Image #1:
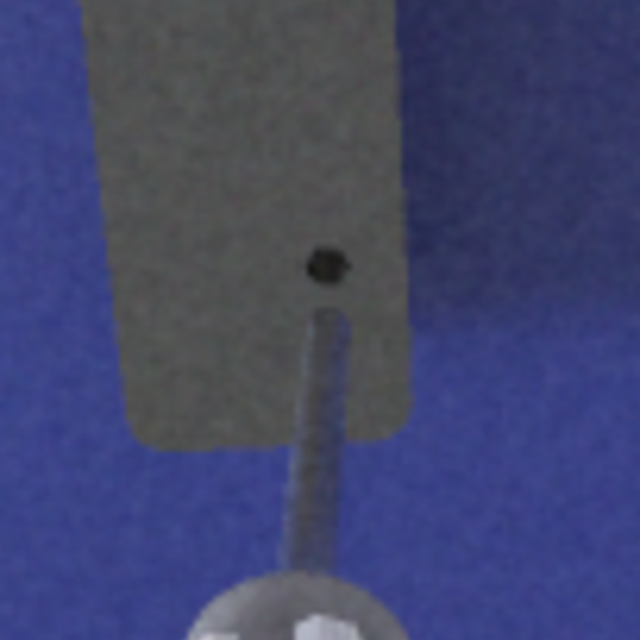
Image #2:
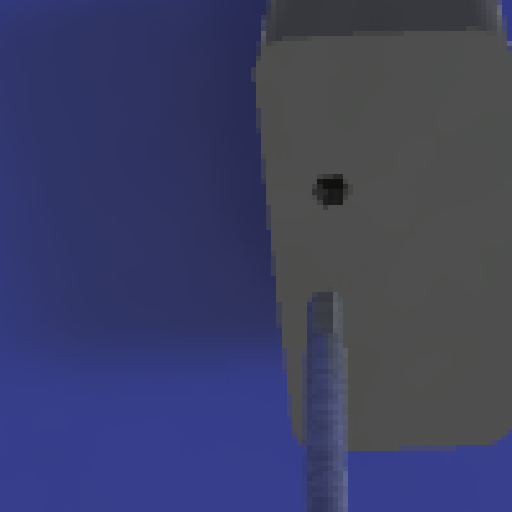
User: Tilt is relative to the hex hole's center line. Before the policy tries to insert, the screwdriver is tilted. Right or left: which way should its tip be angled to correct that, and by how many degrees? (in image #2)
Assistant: Right, 1.8 degrees
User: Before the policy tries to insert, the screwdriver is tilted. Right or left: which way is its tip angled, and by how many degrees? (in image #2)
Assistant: Left, 1.8 degrees
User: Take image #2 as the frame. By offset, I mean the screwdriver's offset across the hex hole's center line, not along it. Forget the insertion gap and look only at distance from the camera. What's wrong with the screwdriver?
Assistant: Too far from the camera.
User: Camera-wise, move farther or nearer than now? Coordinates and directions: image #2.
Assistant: Nearer
